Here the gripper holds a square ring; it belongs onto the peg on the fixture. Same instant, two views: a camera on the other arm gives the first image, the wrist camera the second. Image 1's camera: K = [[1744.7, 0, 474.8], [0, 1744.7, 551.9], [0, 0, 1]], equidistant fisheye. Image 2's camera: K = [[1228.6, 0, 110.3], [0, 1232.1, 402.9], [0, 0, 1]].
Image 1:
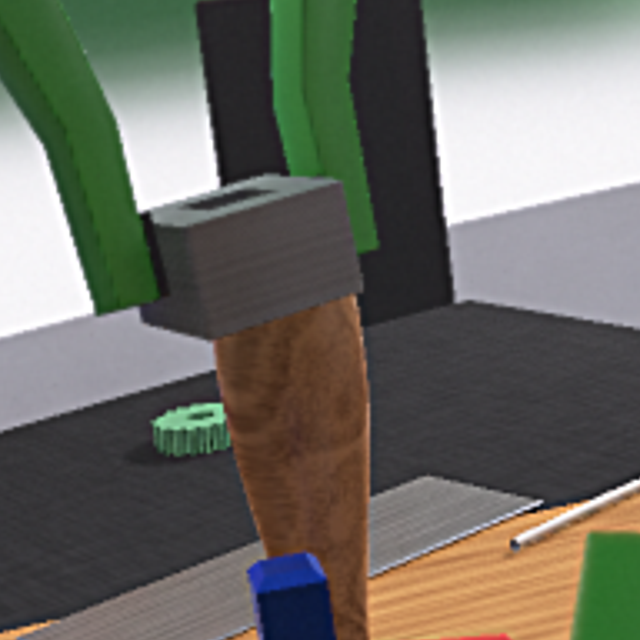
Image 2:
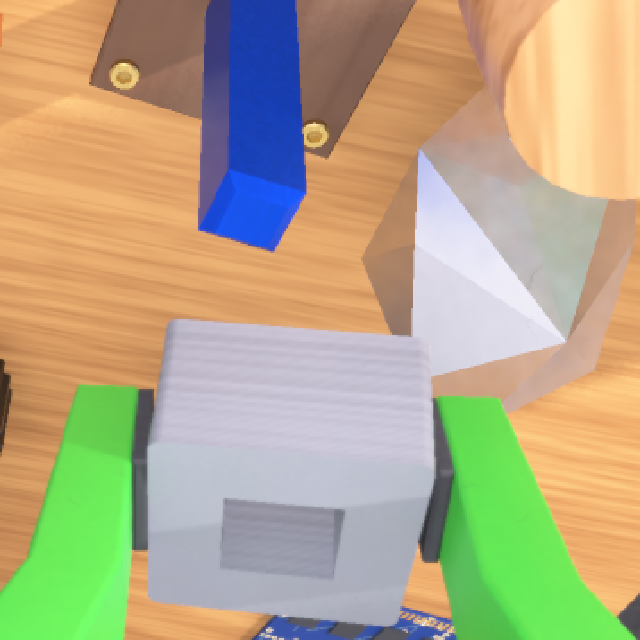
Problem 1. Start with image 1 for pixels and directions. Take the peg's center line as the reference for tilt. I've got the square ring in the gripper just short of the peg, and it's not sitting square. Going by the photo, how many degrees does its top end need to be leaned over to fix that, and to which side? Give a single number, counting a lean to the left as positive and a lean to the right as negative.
-4.3°
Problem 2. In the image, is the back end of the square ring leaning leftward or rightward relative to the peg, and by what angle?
Leftward, 4.3°
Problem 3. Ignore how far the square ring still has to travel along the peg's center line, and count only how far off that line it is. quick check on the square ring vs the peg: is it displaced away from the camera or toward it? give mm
away from the camera, 7.3 mm
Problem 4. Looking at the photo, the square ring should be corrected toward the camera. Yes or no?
Yes
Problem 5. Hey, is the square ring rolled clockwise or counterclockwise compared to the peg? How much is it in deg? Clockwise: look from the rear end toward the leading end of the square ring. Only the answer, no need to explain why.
Counterclockwise, 19.1°
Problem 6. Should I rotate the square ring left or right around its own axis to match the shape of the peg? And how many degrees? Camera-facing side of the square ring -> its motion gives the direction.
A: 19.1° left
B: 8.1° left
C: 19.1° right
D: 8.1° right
A
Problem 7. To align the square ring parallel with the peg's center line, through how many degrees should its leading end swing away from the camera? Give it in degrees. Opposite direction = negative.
-0.5
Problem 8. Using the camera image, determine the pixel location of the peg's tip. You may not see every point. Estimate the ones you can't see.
(284, 563)
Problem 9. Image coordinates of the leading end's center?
(250, 307)
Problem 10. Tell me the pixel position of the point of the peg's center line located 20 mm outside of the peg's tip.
(267, 450)
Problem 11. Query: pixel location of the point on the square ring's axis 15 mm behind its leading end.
(231, 220)
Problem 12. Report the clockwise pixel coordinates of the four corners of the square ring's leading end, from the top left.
(139, 323), (287, 276), (367, 290), (209, 342)
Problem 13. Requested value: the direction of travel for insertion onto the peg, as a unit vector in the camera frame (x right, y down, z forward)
[0.11, 0.93, 0.35]
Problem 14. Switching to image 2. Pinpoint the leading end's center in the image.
(287, 414)
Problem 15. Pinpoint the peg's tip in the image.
(251, 220)
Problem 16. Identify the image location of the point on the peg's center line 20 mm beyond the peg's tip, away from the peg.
(252, 317)
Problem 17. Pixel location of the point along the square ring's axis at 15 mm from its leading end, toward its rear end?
(281, 514)
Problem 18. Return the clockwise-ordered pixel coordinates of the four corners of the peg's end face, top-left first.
(235, 192), (288, 208), (266, 248), (215, 233)
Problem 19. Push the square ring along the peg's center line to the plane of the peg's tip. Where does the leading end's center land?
(279, 186)
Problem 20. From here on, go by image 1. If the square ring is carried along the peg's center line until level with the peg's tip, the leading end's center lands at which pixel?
(286, 549)
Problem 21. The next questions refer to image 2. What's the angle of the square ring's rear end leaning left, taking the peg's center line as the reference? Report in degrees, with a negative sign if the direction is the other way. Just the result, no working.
4.0
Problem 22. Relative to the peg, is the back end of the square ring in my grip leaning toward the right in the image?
No
